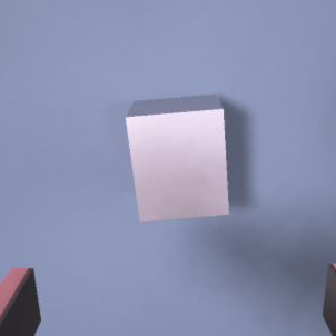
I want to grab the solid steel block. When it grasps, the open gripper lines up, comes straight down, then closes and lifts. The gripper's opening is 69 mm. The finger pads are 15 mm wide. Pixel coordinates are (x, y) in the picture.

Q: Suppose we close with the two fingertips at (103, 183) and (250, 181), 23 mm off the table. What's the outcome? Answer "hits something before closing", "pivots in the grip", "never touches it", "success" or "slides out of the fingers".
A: success
